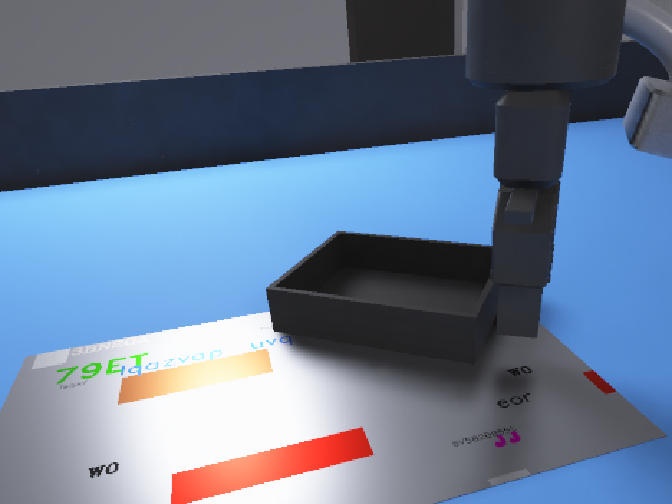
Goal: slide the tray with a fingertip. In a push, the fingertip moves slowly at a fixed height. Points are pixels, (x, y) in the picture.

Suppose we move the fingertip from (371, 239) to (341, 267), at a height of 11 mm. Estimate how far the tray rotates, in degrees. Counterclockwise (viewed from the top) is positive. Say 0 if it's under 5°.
16
